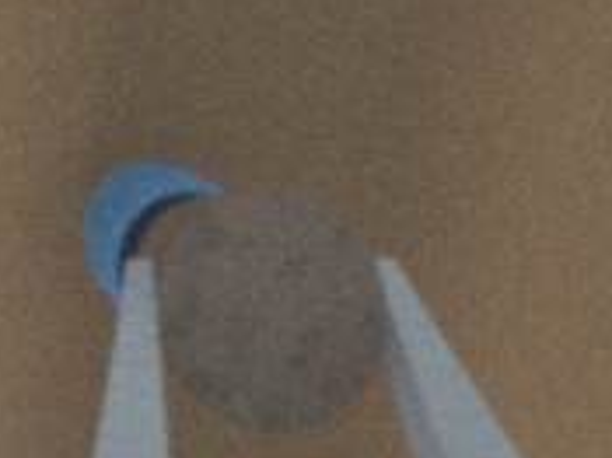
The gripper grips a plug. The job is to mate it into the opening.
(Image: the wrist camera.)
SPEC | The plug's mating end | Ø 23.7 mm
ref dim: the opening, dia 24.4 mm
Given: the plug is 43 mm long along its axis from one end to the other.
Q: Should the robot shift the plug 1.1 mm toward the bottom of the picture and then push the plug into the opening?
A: Not yet. Tilt the plug's tail end 3 degrees to the left, pivoting on its tip. Then make that move, and slide it straight in.

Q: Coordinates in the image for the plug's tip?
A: (209, 273)

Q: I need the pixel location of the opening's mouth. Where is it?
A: (188, 264)

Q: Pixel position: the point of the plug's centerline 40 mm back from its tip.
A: (265, 305)

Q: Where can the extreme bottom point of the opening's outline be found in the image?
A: (189, 339)

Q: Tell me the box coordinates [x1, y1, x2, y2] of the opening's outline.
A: [117, 191, 259, 339]

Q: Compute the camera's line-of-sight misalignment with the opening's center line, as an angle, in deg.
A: 7 degrees

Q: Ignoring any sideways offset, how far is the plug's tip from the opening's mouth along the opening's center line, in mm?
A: Hard to tell when looking along the axis: roughly 16 to 36 mm. A side view would settle it.

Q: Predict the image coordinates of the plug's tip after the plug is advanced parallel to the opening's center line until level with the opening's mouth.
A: (190, 258)
